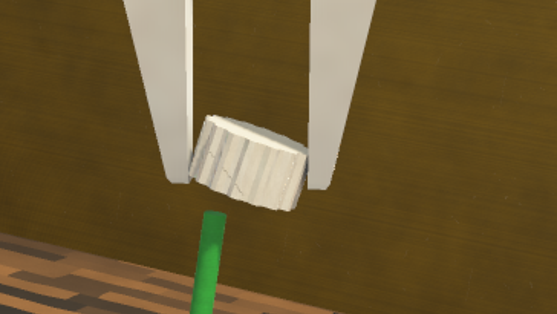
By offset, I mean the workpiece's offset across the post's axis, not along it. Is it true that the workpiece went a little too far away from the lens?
Yes

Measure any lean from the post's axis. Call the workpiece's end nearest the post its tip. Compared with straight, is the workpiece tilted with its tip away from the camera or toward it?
It's tilted with its tip away from the camera.

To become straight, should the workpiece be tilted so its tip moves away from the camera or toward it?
It should be tilted so its tip moves toward the camera.

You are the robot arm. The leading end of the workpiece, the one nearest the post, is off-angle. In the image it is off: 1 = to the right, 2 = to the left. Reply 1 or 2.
2

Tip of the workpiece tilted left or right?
Left

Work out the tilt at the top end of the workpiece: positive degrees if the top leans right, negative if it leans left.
+11°

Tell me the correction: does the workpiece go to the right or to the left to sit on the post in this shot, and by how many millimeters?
To the left, 5 millimeters

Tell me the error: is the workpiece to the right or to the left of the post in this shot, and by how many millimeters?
To the right, 5 millimeters
